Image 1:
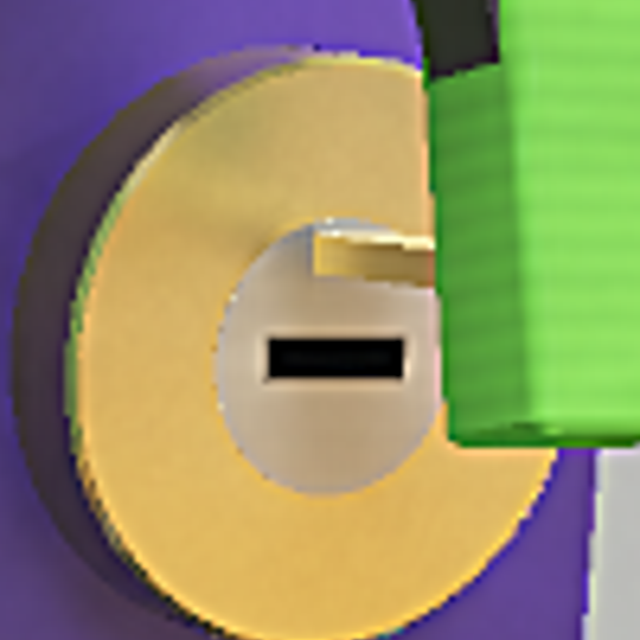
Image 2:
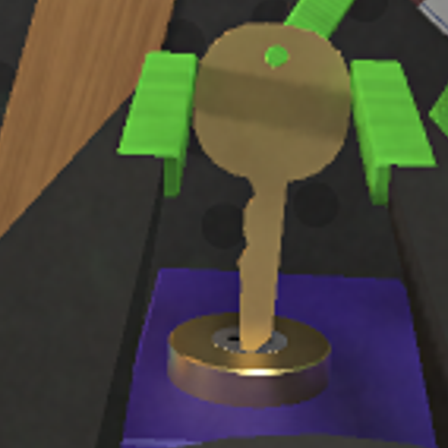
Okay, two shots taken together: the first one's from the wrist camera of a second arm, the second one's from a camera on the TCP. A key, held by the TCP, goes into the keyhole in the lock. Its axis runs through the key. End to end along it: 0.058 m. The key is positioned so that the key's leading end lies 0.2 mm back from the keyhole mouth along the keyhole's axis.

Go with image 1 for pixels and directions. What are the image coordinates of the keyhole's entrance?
(335, 357)
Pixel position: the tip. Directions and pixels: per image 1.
(352, 251)
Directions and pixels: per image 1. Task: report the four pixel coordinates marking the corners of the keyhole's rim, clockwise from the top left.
(266, 334), (406, 335), (403, 379), (263, 379)
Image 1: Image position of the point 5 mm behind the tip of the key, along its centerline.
(404, 257)
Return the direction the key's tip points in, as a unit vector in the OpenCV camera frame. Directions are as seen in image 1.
[-0.49, -0.07, 0.87]
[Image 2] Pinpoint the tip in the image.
(248, 348)
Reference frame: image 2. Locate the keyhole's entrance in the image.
(250, 339)
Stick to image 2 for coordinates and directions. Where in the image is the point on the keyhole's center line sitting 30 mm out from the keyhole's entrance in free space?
(258, 176)
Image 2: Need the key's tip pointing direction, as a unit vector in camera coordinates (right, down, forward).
[-0.10, 0.99, 0.05]
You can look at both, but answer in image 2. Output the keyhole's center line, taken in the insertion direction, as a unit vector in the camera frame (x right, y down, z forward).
[-0.05, 1.00, 0.00]
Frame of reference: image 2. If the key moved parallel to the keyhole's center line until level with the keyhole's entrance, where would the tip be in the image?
(248, 350)
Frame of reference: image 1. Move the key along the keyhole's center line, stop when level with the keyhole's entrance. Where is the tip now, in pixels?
(349, 250)
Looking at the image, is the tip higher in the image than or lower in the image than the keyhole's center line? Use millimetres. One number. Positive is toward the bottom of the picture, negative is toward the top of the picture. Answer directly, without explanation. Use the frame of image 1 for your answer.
-5.3
